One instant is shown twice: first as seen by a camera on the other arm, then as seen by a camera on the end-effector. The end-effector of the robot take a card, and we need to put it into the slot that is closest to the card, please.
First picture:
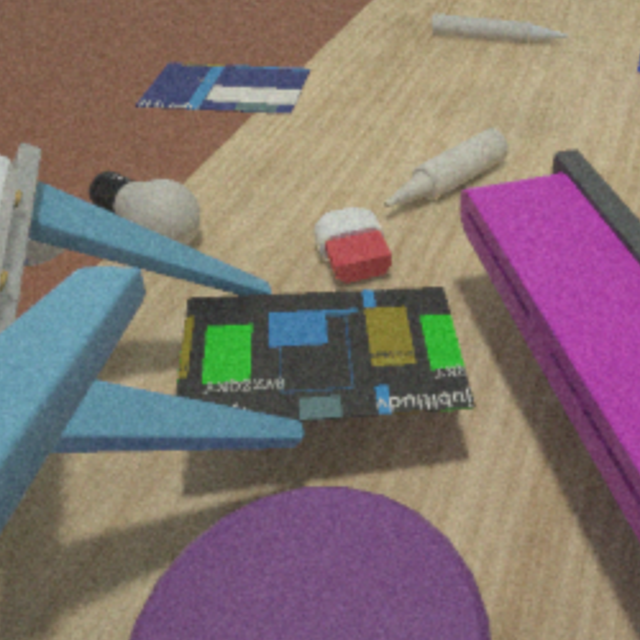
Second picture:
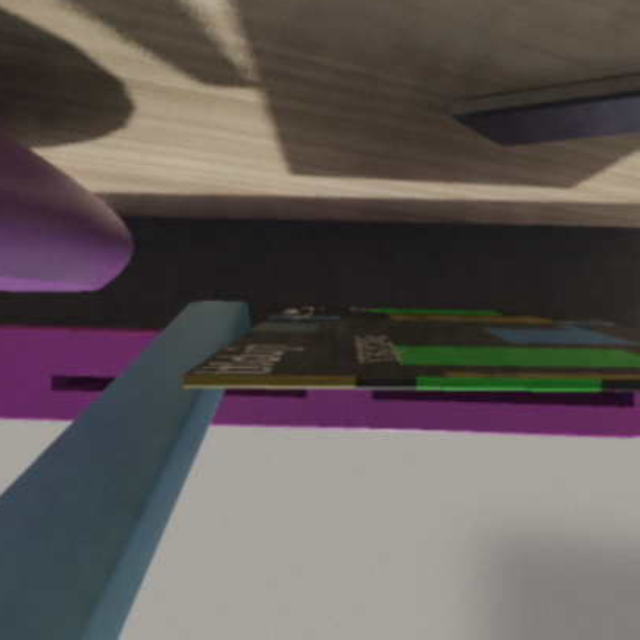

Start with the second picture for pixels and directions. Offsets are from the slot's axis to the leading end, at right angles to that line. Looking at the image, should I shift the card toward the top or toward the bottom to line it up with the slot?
Shift it toward the bottom of the image.

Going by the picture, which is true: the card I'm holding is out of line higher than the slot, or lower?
higher

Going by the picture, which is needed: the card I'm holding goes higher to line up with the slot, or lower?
lower

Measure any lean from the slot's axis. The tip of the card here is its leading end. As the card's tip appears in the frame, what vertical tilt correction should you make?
Tip tilted down

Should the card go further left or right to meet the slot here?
right

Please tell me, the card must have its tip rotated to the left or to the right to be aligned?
To the right.

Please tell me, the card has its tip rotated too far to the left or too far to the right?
Too far to the left.
